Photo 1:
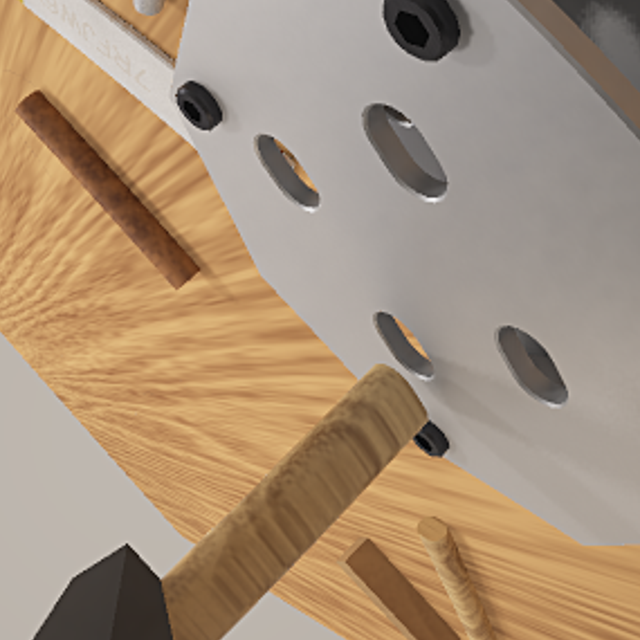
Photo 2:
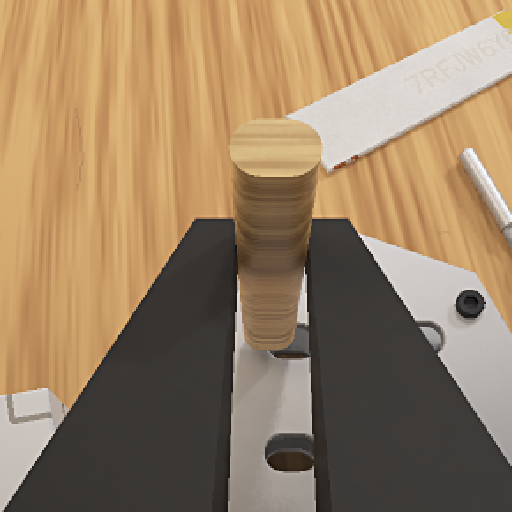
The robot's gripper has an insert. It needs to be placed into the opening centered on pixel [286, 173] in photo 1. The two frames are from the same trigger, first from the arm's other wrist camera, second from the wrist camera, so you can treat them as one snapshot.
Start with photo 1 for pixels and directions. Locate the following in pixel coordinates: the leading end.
(400, 394)
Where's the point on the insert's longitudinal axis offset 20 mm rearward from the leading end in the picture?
(301, 498)
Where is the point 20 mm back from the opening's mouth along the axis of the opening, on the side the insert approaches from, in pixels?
(168, 275)
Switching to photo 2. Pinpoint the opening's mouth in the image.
(419, 338)
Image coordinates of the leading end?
(268, 333)
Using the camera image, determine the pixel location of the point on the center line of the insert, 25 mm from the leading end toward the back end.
(270, 295)
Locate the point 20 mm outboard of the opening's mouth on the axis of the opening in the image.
(437, 304)
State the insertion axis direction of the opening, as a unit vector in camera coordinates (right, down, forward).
[0.00, 0.64, 0.77]
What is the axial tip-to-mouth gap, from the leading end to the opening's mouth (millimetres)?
4.1
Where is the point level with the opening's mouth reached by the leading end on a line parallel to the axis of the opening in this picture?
(268, 339)
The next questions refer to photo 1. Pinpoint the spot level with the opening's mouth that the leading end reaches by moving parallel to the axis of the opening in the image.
(419, 374)
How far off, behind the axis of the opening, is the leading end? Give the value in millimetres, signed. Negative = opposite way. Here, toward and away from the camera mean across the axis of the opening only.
13.0
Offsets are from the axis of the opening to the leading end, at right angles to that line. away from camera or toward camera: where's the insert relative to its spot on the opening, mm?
away from camera, 13.0 mm
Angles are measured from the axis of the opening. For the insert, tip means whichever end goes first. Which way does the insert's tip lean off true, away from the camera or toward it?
Away
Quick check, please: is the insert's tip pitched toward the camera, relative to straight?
No
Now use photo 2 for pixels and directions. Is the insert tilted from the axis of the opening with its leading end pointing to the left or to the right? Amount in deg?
2 degrees left
